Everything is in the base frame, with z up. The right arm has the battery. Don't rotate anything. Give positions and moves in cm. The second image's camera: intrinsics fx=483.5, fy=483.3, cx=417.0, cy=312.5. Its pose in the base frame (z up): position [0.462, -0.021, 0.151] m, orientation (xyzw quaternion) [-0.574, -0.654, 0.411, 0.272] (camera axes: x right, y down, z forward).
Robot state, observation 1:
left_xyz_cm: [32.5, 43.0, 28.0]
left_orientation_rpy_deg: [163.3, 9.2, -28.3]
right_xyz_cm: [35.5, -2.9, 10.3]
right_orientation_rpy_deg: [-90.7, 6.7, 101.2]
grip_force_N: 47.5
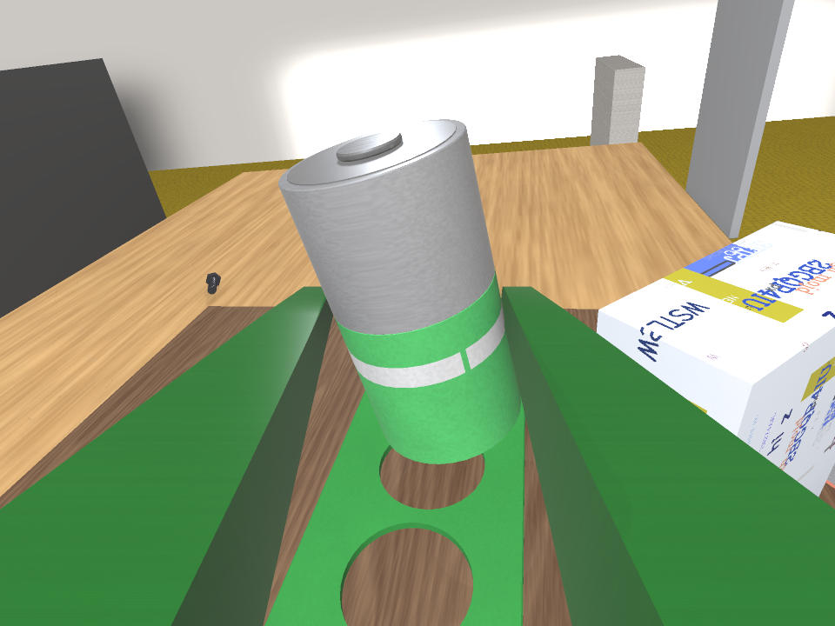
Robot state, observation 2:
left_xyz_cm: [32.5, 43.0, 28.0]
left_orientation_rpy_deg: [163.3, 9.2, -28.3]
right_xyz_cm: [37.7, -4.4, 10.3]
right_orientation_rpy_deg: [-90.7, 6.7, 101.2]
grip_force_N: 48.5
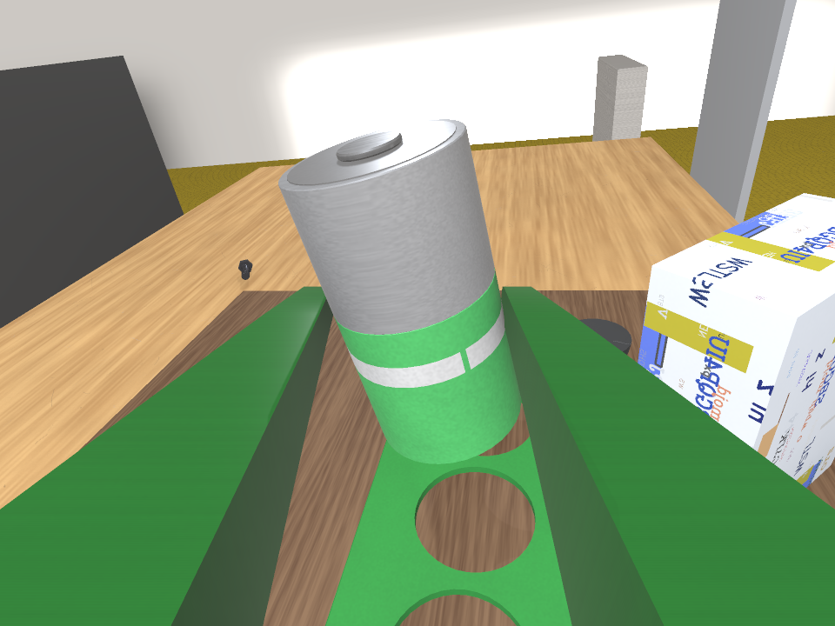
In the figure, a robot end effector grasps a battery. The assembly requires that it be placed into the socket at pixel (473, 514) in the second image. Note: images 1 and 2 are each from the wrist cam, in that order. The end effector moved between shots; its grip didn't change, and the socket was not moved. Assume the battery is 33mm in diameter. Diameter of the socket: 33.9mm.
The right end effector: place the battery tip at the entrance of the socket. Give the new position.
[37.4, -4.1, 6.0]
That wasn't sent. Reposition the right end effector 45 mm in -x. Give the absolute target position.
[33.2, -4.4, 10.3]
